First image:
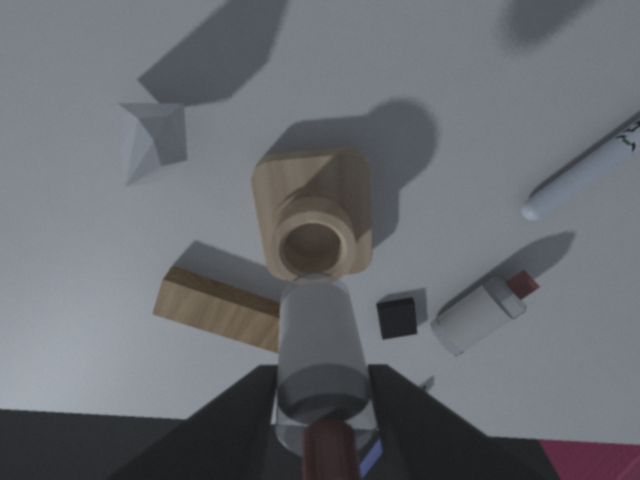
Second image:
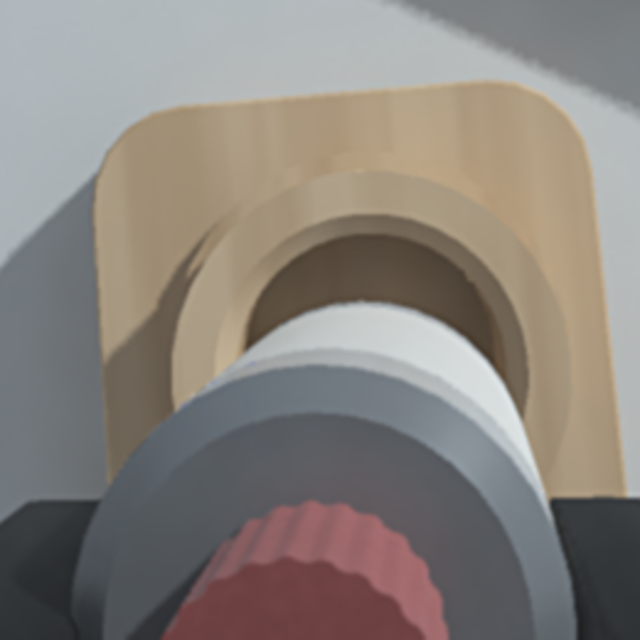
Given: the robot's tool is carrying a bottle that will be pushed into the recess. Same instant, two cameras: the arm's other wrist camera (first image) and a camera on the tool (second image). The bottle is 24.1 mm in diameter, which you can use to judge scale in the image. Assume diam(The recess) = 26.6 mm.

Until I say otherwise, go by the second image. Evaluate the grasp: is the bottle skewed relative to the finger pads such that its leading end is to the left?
No
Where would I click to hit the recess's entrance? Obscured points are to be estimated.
[371, 373]
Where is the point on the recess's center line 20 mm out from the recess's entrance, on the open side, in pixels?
[373, 402]
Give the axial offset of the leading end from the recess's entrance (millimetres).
35.9 mm
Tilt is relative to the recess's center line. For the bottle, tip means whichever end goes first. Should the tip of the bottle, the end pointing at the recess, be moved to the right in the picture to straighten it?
No
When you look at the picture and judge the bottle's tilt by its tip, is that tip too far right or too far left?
The tip is too far right.
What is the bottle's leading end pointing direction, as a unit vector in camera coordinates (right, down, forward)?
[0.07, 0.17, 0.98]
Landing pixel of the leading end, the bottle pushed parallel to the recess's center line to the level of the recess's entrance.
[363, 397]
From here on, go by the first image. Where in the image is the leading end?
[315, 297]
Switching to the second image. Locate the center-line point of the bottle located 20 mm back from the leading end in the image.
[351, 514]
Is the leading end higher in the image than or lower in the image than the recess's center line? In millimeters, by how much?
Lower, 2.3 mm
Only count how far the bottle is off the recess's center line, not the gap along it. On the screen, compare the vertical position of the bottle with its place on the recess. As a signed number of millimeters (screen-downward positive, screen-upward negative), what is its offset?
+2.3 mm
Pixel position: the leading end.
[366, 463]
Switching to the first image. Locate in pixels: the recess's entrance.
[313, 251]
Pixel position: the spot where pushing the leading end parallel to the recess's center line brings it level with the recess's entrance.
[314, 247]
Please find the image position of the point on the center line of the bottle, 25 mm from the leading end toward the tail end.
[320, 352]
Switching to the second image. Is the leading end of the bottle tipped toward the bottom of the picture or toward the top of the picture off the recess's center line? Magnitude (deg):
Down, 1°
